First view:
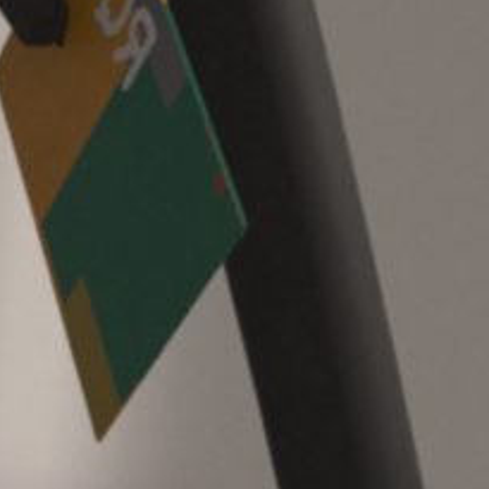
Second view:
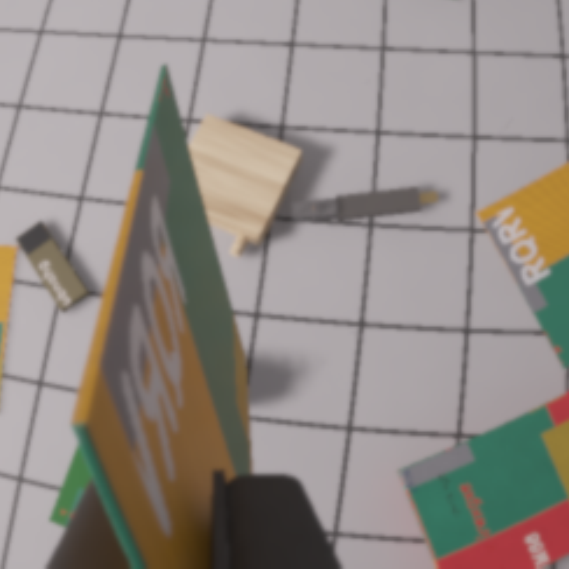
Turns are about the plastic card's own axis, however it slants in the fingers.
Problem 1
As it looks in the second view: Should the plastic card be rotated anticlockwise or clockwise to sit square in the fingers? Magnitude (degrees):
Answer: clockwise, 14.5°
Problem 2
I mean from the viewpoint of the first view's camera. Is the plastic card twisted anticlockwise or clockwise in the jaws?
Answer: clockwise
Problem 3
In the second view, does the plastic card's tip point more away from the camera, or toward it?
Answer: away
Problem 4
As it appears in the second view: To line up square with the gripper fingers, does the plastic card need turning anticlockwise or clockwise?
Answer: clockwise
